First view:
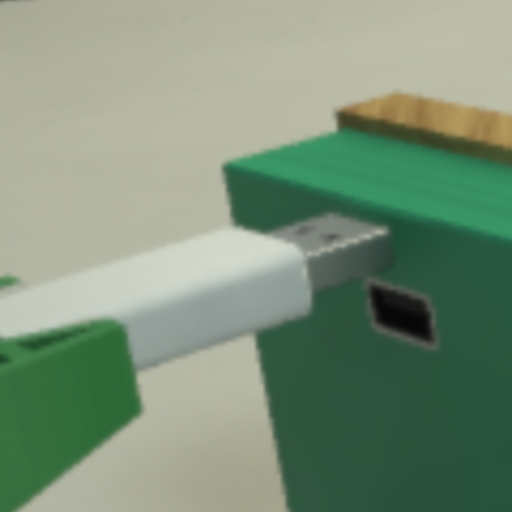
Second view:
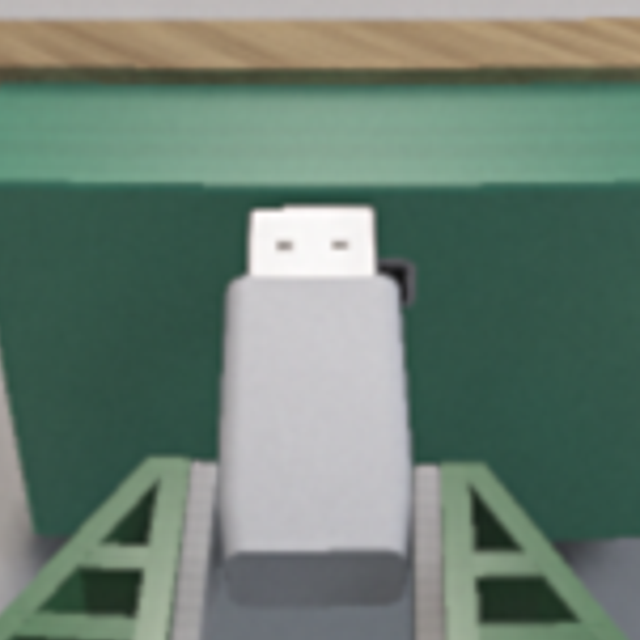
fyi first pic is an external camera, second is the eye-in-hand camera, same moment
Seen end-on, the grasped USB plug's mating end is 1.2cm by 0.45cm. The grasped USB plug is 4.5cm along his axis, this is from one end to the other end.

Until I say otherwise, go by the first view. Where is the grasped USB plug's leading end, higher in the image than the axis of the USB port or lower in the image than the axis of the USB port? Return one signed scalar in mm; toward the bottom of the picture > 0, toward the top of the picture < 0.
-9.2
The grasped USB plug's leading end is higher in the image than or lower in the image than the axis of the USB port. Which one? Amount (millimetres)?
9.2 mm higher
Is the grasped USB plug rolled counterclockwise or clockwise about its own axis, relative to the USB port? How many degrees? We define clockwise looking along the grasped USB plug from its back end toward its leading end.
1° clockwise
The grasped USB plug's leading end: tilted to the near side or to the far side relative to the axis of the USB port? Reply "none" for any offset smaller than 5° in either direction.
none
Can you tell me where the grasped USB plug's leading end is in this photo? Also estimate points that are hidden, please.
[363, 239]
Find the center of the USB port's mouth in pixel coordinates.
[401, 313]
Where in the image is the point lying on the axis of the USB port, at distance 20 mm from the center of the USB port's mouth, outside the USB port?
[244, 366]
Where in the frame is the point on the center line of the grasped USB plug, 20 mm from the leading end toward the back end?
[208, 289]
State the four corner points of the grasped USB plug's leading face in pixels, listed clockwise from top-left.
[330, 212], [390, 228], [396, 267], [337, 250]
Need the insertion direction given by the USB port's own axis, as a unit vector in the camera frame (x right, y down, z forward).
[0.74, -0.29, 0.61]
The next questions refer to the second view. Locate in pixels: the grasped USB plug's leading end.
[312, 226]
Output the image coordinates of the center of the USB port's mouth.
[345, 283]
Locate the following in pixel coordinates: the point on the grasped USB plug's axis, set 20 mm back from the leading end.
[313, 363]
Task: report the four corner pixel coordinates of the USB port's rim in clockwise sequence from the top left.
[282, 264], [408, 264], [407, 302], [284, 302]
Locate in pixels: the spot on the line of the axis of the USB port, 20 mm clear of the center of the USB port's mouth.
[342, 421]
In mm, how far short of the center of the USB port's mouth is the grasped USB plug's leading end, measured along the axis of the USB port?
1.4 mm
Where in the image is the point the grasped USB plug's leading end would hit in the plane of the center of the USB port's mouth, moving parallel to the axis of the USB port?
[312, 218]
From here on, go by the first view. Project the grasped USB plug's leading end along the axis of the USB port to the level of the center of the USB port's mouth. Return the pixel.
[373, 236]
